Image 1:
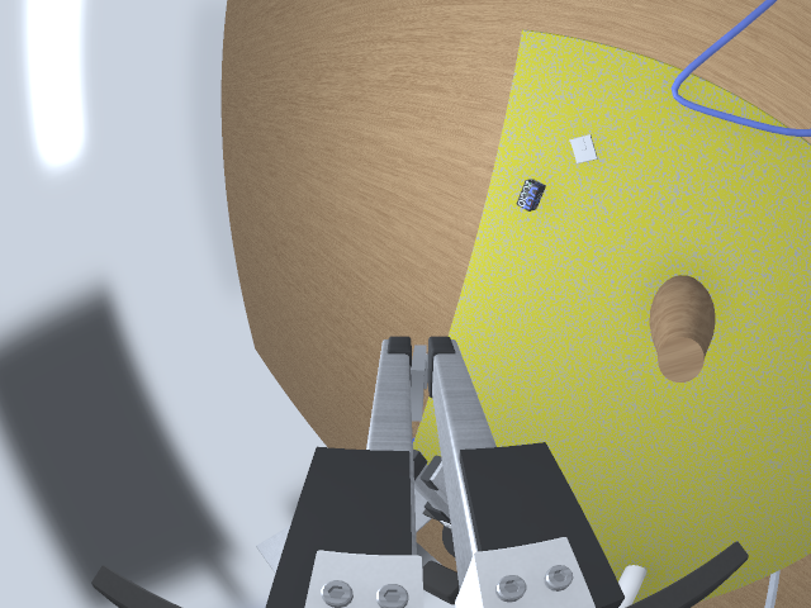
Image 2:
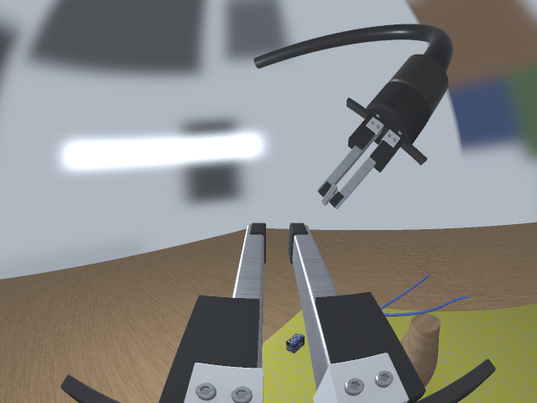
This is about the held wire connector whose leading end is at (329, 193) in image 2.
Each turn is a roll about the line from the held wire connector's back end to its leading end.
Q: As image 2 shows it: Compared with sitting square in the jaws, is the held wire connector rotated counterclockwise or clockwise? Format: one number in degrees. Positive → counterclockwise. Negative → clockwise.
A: 6
